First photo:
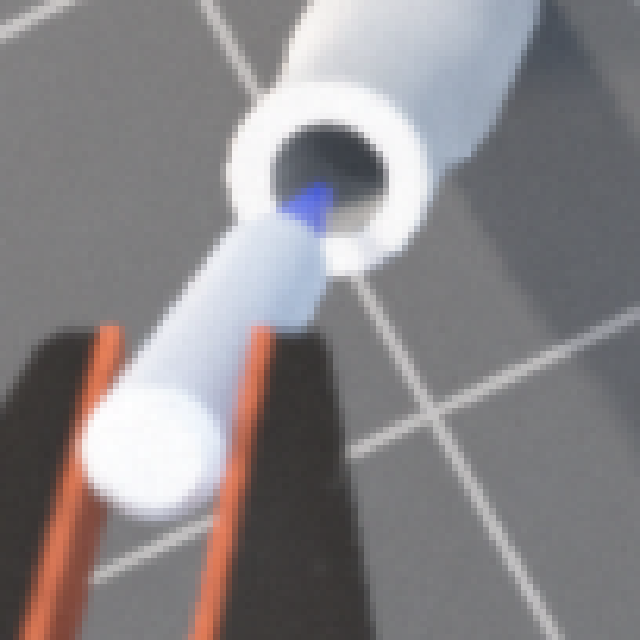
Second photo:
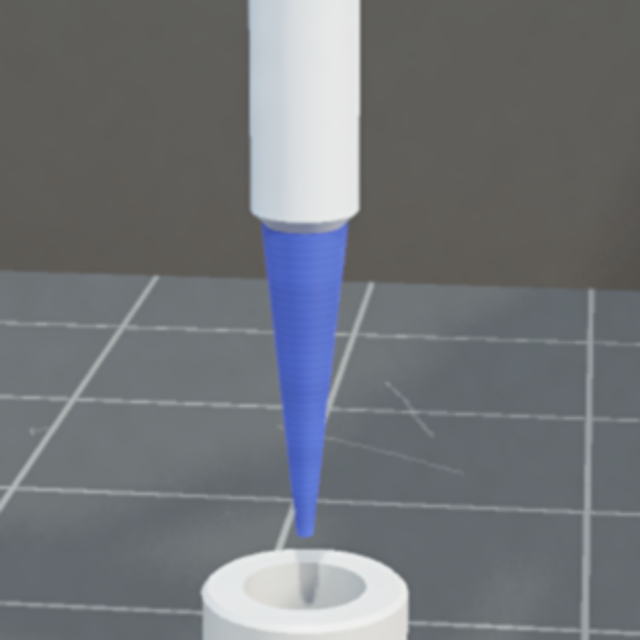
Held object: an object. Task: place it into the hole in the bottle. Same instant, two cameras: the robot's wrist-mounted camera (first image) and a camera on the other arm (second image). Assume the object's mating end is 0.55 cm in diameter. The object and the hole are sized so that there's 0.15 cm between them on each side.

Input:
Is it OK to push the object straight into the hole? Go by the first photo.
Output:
Yes. It's lined up and straight, so guide it straight in.
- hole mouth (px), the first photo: (328, 180)
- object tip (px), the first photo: (321, 191)
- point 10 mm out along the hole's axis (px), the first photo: (309, 210)
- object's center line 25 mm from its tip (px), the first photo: (267, 276)
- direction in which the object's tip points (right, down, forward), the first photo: [0.00, -0.29, 0.96]
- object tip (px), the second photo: (304, 533)
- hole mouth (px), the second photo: (304, 585)
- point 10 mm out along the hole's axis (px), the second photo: (304, 448)
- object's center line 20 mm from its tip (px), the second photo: (304, 246)
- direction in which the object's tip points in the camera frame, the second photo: [0.00, 0.92, 0.38]
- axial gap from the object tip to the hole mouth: 0.39 cm
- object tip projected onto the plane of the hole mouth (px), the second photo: (304, 585)
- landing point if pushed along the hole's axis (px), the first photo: (328, 180)

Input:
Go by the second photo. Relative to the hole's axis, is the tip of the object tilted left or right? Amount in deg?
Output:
0.0°

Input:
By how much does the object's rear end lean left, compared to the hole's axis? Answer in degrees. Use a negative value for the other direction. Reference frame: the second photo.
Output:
0.0

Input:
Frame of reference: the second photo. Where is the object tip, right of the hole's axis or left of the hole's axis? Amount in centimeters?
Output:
0.00 cm
